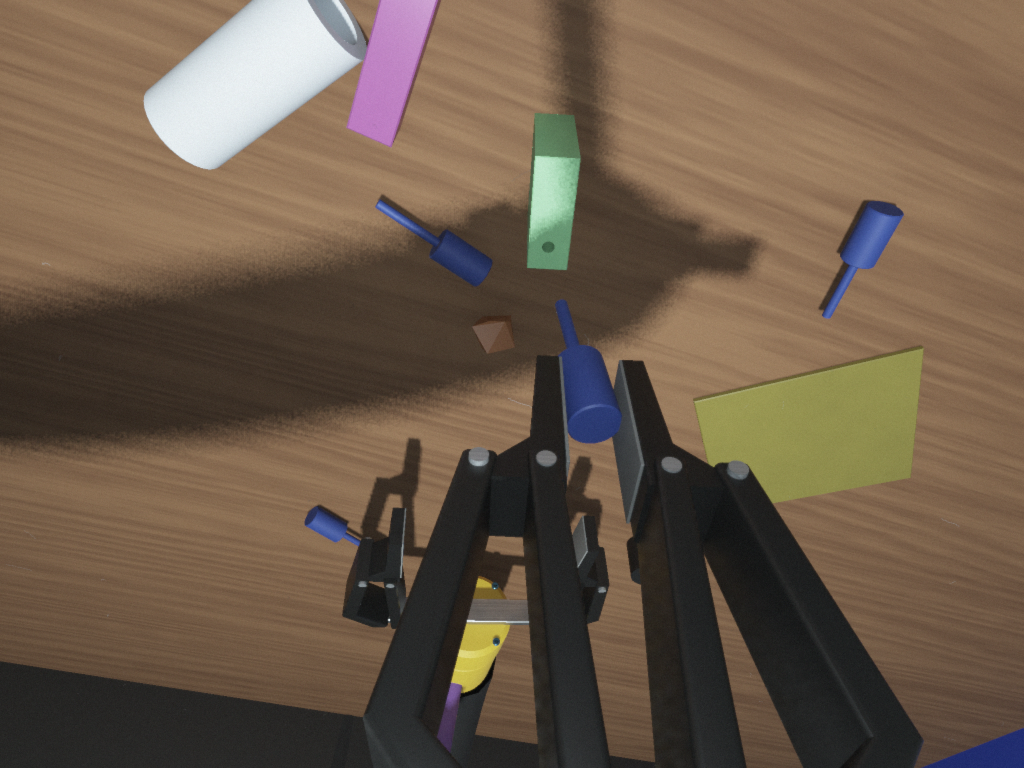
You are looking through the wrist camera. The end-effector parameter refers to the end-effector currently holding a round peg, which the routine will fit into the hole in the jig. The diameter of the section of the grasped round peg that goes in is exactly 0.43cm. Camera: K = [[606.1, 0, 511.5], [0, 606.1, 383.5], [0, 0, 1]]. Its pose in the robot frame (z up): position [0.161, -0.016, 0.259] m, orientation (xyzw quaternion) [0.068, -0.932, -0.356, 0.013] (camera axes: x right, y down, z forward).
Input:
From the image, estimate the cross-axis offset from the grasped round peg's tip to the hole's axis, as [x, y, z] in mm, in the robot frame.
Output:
[3.5, 0.4, 0.0]
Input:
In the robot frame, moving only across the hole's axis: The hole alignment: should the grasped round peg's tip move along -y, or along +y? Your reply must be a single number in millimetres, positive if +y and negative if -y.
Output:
0.4
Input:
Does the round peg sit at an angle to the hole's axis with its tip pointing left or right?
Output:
left
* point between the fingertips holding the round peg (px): (585, 386)
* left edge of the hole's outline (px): (542, 247)
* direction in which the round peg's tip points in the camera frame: [-0.10, -0.67, 0.73]
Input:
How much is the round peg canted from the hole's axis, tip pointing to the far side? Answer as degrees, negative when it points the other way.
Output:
-1
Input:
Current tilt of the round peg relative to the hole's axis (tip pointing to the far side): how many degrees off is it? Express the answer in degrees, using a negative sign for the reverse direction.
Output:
-1
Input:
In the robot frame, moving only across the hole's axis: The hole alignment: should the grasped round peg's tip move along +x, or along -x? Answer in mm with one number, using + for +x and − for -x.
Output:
3.5
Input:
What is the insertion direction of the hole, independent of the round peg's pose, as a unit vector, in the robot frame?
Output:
[0.00, 0.00, -1.00]
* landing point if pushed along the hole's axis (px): (557, 247)
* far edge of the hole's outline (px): (548, 252)
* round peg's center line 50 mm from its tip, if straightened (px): (567, 404)
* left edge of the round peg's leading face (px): (554, 304)
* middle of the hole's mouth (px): (548, 247)
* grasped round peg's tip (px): (561, 304)
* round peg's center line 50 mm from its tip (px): (589, 406)
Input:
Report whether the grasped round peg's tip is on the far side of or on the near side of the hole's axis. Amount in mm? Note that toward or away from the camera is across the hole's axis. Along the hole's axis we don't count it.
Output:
far side, 0.4 mm
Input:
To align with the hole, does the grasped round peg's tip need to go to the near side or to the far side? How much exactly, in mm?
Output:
near side, 0.4 mm
